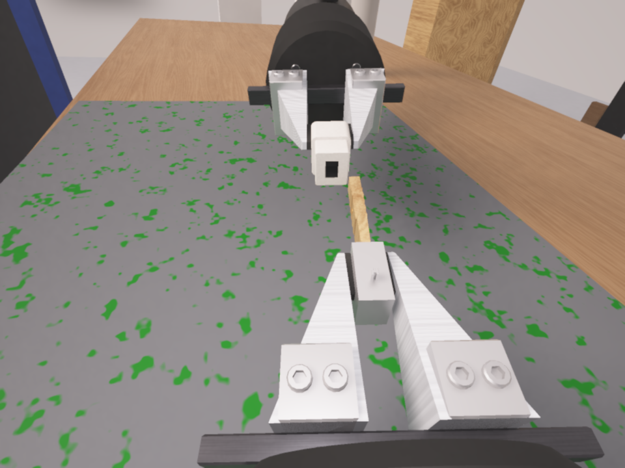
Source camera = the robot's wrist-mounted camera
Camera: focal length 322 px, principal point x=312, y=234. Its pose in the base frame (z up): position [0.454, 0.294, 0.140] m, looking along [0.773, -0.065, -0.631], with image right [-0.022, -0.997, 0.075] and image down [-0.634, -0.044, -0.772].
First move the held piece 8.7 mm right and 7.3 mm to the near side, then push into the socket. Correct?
Not yet. That move goes the wrong way. Tilt the held piece's rear end 3.2° to the near side, pivoting on its tip. Move the held piece 8.7 mm left and 7.3 mm to the near side. Then slide it straight in.
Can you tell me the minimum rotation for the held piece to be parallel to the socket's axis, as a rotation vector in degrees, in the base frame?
[0, 3, -1]
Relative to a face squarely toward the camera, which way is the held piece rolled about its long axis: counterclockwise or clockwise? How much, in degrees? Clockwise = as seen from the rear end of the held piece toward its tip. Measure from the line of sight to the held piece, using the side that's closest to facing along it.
Clockwise, 11.2°
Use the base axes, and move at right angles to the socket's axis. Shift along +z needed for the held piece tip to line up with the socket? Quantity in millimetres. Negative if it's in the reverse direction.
5.0
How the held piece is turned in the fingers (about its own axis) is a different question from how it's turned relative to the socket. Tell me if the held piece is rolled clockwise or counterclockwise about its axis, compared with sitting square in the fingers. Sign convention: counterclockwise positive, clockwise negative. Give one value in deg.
0.0
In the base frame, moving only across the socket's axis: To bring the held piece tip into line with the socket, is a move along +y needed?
Yes
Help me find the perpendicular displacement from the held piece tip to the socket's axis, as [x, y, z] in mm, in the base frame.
[-0.5, 10.2, 5.0]
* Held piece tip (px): x=353, y=182
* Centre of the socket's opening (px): x=331, y=169
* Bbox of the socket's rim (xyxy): [325, 161, 338, 177]
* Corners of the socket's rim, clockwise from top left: x=325, y=161, x=338, y=161, x=337, y=177, x=325, y=177
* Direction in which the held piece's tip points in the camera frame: [-0.01, -0.75, 0.66]
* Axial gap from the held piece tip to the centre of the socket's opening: 1.7 mm
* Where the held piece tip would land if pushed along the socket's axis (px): x=353, y=180
